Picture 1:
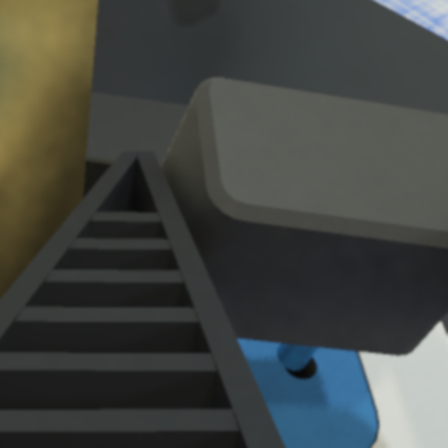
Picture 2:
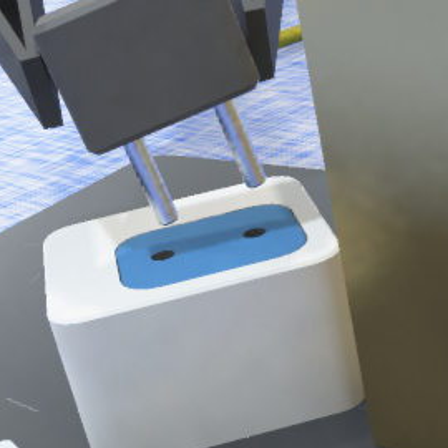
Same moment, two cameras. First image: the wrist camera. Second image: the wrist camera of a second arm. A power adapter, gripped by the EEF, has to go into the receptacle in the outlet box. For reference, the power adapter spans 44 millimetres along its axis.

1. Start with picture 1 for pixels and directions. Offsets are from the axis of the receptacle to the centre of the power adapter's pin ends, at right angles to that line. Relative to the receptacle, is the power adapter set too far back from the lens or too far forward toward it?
Too far forward toward the lens, 3.1 mm.
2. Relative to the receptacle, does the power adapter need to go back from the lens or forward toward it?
Back from the lens, 3.1 mm.
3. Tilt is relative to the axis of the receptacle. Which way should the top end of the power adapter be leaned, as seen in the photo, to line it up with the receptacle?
Left
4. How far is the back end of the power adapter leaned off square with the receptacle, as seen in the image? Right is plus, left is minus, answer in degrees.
12°
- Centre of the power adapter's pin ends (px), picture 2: (213, 203)
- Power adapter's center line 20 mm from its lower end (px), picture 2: (172, 108)
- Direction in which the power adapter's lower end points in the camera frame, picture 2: [0.35, 0.82, 0.46]
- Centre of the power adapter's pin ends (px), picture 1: (226, 350)
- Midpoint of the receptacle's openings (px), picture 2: (208, 244)
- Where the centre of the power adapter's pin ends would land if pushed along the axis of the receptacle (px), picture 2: (221, 237)
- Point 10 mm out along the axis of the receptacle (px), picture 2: (197, 197)
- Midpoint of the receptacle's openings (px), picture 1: (236, 367)
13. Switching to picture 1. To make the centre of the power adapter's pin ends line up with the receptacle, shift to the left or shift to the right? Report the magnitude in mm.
Right, 2.0 mm
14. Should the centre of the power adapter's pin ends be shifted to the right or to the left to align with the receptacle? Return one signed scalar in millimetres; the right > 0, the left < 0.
2.0
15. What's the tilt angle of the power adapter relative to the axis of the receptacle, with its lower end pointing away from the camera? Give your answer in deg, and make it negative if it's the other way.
2
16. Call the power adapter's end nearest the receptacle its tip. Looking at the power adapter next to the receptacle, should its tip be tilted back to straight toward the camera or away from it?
Its tip should be tilted back toward the camera.
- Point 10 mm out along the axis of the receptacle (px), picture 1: (247, 325)
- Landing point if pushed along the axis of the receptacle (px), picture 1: (219, 380)
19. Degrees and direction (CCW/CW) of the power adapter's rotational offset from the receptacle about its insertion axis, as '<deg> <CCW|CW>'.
2 CW
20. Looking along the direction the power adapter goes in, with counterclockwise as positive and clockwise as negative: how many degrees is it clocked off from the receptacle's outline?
-2°
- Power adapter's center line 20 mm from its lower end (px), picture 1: (278, 272)
